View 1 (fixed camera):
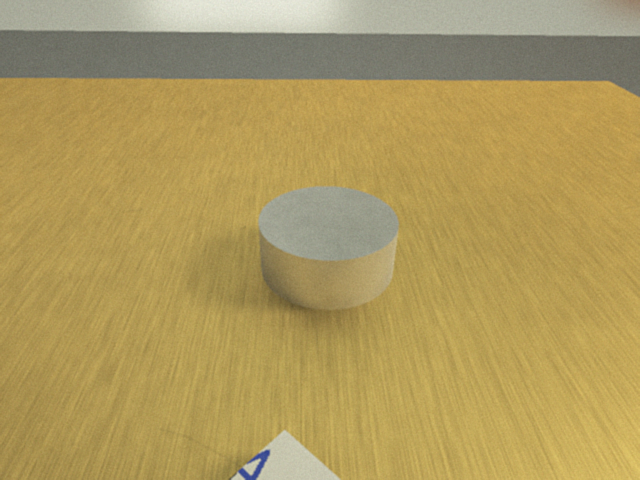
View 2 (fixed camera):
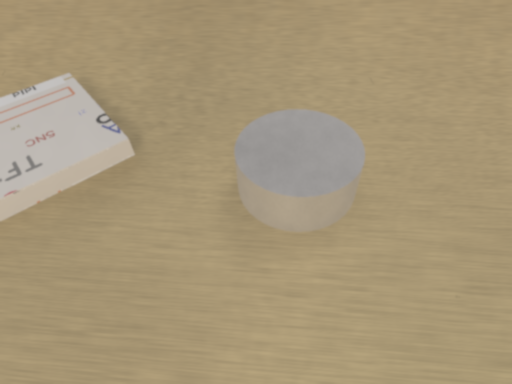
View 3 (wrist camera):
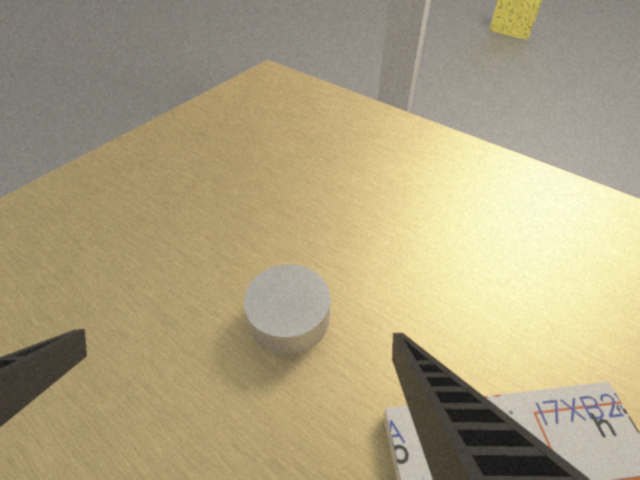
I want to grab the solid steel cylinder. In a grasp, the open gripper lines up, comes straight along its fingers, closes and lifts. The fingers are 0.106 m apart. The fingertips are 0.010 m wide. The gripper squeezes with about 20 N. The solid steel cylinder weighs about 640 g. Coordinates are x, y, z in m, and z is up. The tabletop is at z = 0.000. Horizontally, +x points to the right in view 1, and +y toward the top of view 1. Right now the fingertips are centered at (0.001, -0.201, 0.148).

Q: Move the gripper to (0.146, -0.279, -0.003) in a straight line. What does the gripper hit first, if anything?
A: The notebook
